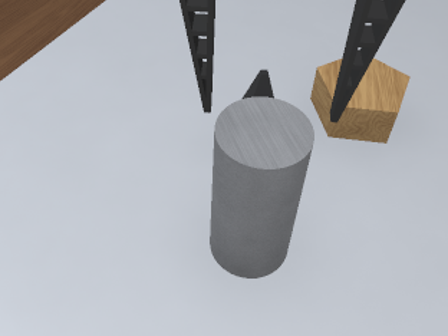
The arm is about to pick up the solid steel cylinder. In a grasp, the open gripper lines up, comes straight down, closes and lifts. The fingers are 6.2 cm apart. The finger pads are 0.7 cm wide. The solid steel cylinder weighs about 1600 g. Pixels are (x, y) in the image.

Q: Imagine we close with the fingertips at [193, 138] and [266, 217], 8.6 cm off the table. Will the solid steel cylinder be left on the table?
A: Yes.
